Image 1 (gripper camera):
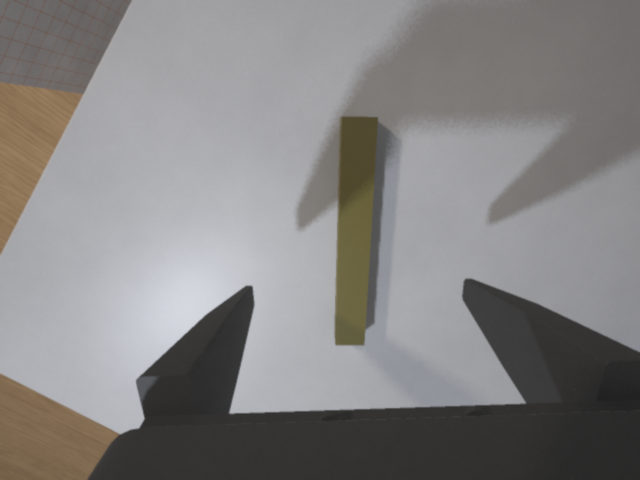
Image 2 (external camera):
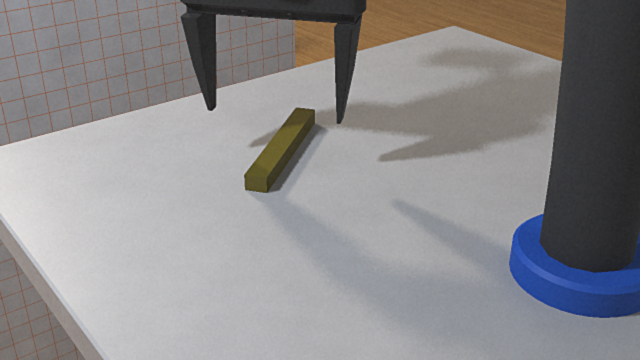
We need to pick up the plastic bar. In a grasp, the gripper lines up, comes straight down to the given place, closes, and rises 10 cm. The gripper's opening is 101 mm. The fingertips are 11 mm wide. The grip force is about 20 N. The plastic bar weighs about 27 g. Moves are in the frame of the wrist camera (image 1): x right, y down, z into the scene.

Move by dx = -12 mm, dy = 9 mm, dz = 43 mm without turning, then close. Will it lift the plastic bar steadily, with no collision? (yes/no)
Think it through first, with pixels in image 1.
Open fingertips: [247, 298] and [413, 292]
Their height above the table: 3 mm
Way in: clear.
The fingers overlap it by 10 mm from their tips.
Width at the pads: 19 mm
Once gripped, the pads press on it head-on.
Weight: about 27 g
Center of mass: [353, 239], 37 mm horizontally from the middle of where it's gripped
The pads can hold that.
Answer: yes

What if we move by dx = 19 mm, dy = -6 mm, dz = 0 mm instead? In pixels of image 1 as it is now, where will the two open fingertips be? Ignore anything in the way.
[292, 283] and [501, 277]

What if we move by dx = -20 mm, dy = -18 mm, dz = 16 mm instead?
[221, 255] and [411, 249]

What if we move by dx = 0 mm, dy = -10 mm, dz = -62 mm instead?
[213, 295] and [549, 284]

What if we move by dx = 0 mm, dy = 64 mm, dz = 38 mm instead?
[266, 393] and [436, 387]

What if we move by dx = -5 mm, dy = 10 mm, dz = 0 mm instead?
[243, 315] and [452, 309]

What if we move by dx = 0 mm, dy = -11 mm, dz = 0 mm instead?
[253, 272] and [462, 265]

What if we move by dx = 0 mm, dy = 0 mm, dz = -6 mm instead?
[250, 297] and [468, 290]
